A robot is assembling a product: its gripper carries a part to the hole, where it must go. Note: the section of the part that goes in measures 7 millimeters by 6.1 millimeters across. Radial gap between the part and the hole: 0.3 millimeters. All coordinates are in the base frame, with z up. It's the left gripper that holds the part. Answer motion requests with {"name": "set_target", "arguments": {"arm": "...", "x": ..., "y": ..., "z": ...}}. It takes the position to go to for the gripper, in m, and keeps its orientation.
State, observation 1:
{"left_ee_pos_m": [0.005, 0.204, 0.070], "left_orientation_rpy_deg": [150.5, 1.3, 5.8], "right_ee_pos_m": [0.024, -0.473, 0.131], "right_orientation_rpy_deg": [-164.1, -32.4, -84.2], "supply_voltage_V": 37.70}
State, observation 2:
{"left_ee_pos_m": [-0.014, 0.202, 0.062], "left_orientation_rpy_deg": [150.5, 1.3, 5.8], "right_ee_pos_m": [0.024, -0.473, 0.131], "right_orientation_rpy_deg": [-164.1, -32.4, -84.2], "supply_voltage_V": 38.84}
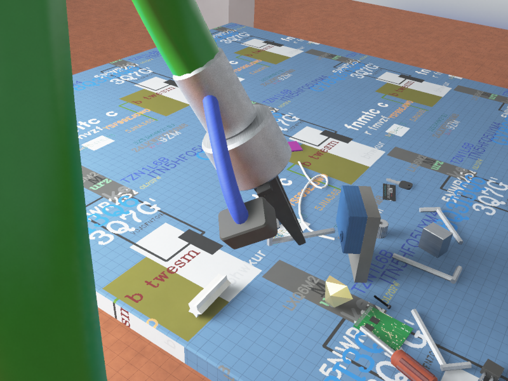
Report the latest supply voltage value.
38.84 V
